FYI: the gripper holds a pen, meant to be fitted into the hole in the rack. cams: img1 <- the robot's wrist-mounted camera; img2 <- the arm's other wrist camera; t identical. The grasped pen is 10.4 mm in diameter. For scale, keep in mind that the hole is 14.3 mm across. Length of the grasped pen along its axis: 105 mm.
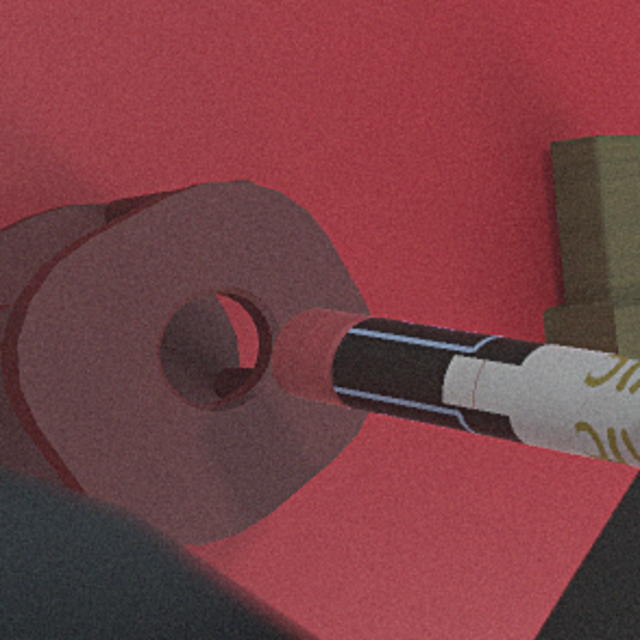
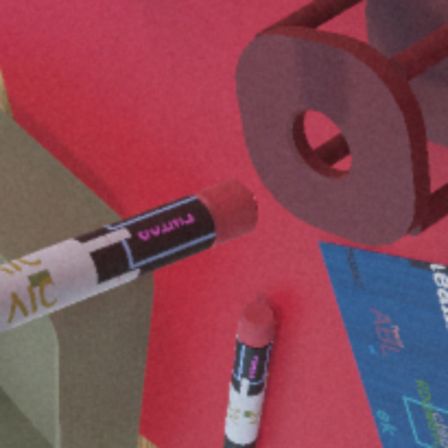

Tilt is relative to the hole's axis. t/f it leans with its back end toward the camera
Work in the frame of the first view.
false
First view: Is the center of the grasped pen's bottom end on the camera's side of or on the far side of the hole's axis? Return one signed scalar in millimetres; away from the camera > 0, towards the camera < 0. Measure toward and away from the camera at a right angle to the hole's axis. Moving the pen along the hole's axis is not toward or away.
-2.0
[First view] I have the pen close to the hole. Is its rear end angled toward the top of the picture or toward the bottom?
Bottom
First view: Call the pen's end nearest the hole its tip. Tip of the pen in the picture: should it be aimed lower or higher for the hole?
lower
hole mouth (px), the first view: (222, 347)
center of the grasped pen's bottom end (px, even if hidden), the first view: (306, 351)
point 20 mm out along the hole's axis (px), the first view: (316, 345)
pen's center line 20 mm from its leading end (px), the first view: (433, 374)
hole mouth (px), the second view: (317, 146)
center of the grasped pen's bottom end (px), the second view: (241, 205)
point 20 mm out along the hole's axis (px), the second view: (237, 197)
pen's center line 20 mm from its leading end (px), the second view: (152, 239)
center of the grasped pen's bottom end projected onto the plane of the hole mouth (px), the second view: (326, 151)
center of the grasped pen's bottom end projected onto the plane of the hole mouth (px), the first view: (206, 354)
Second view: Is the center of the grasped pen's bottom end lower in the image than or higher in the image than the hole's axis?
lower
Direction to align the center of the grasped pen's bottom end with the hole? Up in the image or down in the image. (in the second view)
up
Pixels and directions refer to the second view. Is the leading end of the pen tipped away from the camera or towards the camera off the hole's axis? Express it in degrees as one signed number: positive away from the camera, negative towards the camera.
5.7
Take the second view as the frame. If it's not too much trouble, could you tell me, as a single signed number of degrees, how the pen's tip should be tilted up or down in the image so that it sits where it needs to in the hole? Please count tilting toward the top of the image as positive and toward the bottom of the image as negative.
+9.3°
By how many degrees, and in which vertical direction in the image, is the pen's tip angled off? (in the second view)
9.3° down
